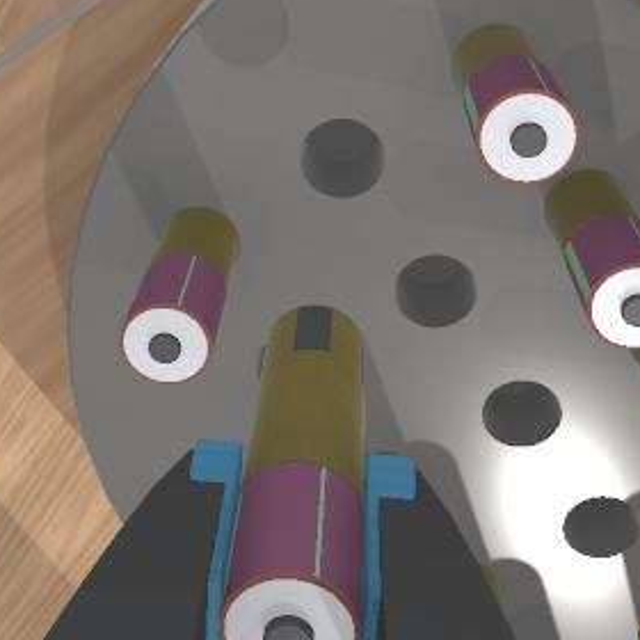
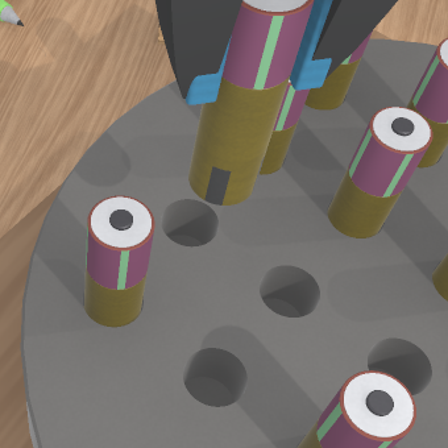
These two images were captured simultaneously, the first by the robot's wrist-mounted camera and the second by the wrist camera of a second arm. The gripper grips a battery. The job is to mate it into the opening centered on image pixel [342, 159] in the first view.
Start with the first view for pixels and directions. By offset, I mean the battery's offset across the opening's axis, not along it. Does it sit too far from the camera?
Yes.

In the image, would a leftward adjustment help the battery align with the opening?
No

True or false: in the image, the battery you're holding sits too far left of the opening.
True
